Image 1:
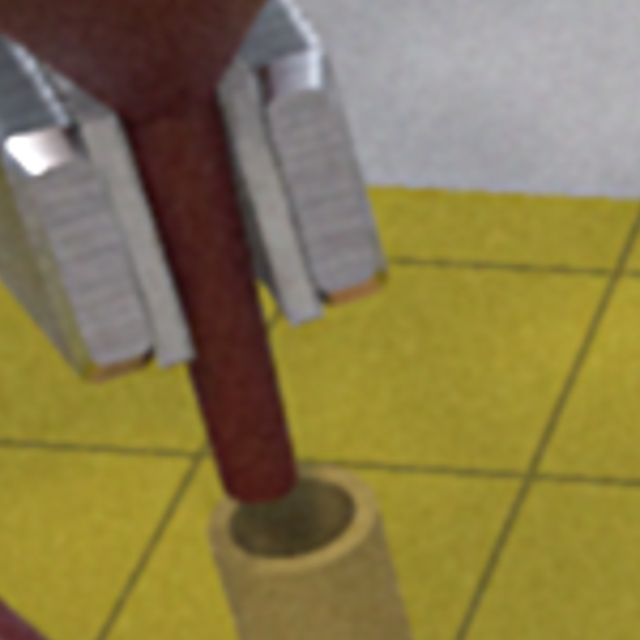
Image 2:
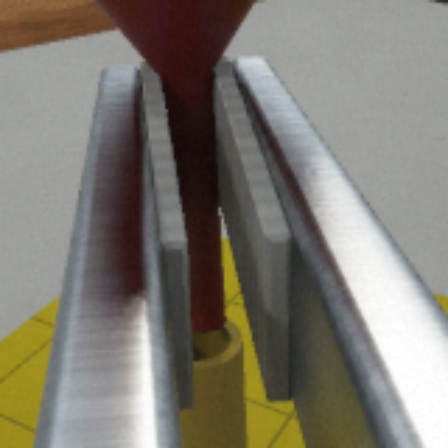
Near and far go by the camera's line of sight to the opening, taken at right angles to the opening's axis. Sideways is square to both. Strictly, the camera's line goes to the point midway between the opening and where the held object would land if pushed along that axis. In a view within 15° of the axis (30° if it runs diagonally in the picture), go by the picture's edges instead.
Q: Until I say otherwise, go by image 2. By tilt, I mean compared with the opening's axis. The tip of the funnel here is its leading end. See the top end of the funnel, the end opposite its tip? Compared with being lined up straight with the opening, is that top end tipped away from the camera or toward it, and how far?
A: Away from the camera, 3 degrees.

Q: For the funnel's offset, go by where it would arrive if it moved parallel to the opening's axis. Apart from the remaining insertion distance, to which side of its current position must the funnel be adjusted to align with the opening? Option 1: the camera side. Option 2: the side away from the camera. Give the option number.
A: 2

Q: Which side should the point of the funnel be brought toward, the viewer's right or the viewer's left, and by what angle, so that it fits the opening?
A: The viewer's left, 2°

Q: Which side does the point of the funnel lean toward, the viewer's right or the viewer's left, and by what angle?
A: The viewer's right, 2°

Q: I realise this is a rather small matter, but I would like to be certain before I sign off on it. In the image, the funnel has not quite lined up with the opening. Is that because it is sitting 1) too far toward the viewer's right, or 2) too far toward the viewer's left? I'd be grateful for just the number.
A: 1

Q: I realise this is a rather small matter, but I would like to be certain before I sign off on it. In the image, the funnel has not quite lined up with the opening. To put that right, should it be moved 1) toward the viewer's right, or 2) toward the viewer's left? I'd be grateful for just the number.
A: 2
